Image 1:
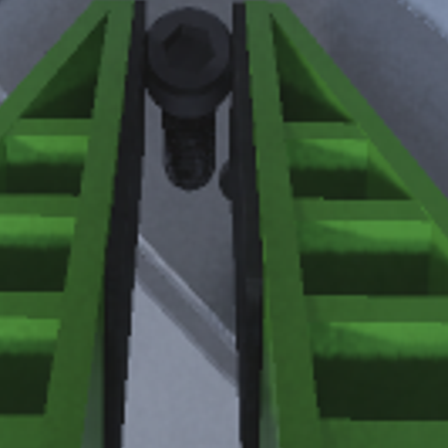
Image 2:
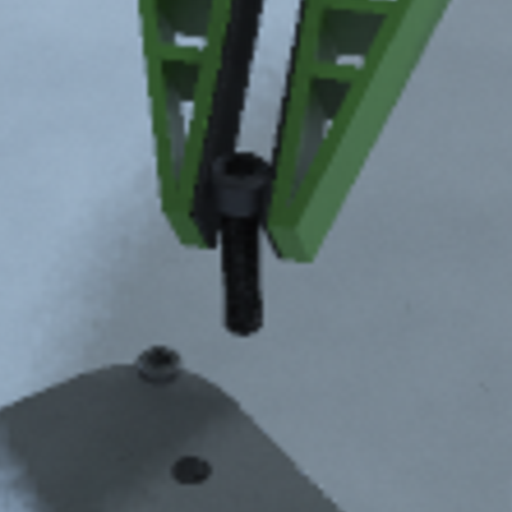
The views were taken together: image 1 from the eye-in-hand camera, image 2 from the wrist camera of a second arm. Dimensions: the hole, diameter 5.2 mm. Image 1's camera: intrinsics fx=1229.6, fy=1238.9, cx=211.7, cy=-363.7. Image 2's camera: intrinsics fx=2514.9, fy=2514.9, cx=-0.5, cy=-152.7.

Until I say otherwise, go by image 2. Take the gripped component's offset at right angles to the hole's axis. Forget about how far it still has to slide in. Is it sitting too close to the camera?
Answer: No
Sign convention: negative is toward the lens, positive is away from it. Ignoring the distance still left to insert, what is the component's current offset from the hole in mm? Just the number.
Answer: 4.3
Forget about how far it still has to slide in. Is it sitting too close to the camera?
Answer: No
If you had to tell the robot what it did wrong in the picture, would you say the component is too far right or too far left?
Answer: I'd say it's too far right.
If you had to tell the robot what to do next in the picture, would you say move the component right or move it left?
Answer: I'd say move it left.
